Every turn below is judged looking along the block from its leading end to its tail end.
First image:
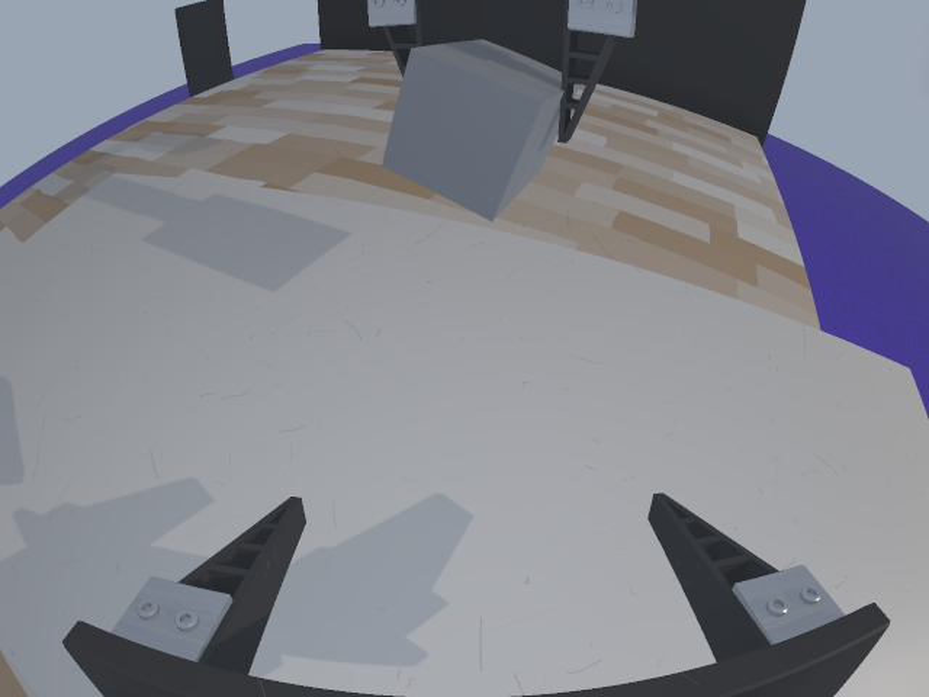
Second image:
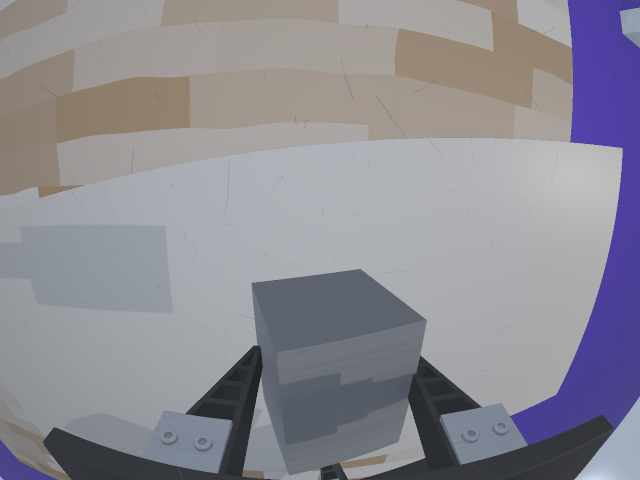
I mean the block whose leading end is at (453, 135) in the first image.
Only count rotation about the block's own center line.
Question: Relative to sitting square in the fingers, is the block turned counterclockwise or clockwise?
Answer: clockwise
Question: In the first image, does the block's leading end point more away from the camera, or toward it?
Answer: toward
